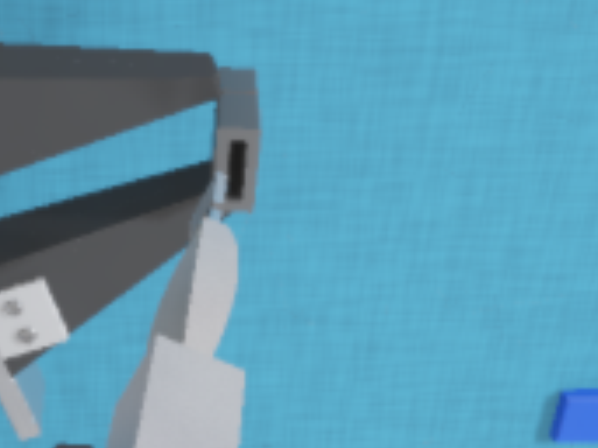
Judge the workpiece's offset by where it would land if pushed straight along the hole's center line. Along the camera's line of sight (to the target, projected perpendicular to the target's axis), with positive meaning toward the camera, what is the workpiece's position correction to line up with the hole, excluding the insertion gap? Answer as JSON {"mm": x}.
{"mm": 1.6}
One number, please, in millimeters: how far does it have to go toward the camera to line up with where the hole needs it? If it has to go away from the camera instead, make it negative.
+1.6 mm
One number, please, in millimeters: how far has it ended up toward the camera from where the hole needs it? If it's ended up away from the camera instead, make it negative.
-1.6 mm
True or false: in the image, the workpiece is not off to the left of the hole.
False
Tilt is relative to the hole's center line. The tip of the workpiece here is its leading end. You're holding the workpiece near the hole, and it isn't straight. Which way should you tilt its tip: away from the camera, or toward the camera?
away
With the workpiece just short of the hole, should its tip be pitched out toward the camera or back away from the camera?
Back away from the camera
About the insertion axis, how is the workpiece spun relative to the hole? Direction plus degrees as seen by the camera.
CW 22°
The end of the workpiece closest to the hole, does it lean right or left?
It leans right.
